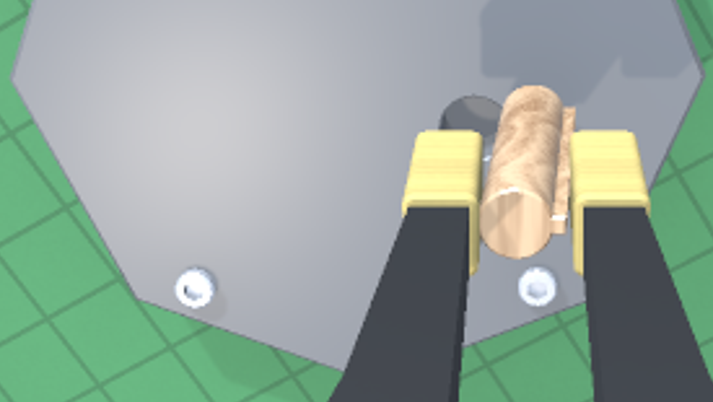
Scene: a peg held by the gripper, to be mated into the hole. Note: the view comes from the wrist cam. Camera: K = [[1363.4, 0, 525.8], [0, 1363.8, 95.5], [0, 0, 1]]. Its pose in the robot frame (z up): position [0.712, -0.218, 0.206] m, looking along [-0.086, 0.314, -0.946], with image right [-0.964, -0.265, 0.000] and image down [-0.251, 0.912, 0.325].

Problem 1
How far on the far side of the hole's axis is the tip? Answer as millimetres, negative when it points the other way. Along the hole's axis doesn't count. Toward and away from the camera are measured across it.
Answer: -3.6

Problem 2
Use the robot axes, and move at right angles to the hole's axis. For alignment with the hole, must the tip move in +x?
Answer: Yes

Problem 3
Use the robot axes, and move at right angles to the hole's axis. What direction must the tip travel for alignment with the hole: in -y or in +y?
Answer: +y

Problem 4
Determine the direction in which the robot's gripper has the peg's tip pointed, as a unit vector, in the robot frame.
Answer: [-0.06, -0.02, -1.00]

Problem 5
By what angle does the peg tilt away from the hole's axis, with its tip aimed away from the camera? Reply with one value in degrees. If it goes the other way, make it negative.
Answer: 0

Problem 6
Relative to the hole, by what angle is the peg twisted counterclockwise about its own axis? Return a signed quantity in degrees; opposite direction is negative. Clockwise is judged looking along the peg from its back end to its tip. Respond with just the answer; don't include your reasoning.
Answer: 0
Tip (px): (533, 114)
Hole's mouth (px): (474, 129)
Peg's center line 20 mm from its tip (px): (524, 171)
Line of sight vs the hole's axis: 20°
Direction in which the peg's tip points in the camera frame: [0.06, -0.33, 0.94]
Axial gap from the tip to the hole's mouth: 3.1 mm
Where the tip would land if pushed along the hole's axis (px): (533, 106)
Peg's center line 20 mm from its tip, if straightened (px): (534, 171)
